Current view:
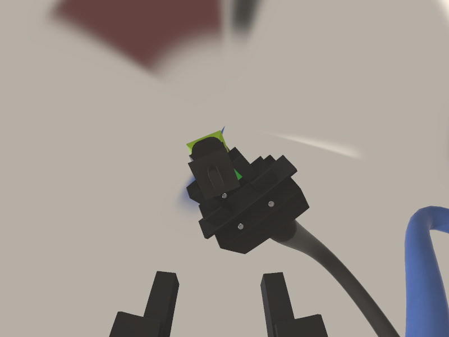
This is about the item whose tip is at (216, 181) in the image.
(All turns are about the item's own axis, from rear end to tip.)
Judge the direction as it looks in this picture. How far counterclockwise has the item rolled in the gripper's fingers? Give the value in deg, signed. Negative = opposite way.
-19.3
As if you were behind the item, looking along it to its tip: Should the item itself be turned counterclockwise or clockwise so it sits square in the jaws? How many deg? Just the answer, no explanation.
19.3° clockwise
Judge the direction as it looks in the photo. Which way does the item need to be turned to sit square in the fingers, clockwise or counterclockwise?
counterclockwise
